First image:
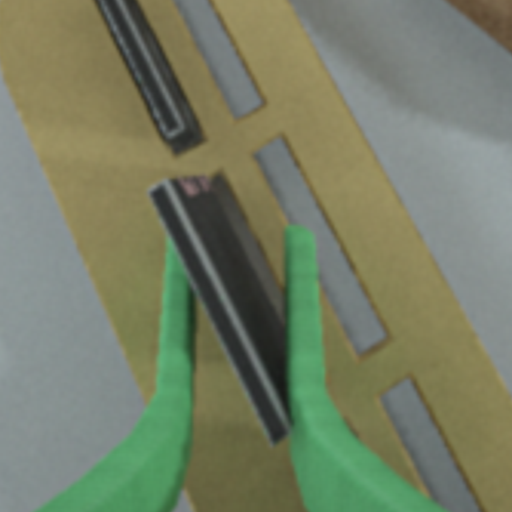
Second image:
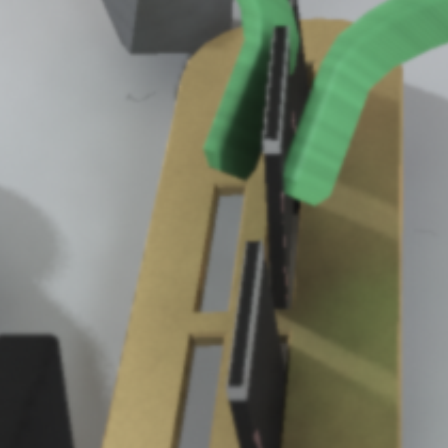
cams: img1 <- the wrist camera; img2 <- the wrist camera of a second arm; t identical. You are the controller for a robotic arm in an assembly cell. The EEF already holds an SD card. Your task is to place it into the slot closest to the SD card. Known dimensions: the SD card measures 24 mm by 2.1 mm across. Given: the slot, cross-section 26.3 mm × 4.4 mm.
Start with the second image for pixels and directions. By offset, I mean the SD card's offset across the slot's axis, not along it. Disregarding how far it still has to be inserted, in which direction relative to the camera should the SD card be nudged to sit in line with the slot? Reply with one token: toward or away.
away
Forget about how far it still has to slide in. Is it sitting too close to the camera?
Yes
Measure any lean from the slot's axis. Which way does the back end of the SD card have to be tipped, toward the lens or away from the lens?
Away from the lens
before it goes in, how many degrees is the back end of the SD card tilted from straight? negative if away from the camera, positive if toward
+2.5°
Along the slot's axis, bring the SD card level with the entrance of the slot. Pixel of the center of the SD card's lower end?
(284, 250)
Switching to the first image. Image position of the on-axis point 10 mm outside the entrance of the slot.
(257, 291)
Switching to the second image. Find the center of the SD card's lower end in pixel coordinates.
(283, 247)
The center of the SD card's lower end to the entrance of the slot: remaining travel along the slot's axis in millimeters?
0.6 mm
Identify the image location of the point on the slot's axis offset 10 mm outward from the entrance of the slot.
(274, 192)
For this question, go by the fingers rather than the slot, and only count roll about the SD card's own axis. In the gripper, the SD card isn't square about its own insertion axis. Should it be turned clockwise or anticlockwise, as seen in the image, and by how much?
clockwise, 30.2°
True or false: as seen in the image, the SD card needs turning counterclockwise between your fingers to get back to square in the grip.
False
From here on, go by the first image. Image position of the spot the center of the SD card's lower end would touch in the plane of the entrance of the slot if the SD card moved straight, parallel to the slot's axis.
(245, 269)
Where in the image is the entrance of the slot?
(255, 282)
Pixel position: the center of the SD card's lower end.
(245, 270)
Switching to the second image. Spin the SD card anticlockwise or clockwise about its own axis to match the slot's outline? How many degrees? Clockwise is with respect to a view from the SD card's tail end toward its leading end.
Clockwise, 1.1 degrees
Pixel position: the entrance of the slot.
(282, 241)
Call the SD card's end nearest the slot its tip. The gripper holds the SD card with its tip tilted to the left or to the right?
The tip is tilted to the left.
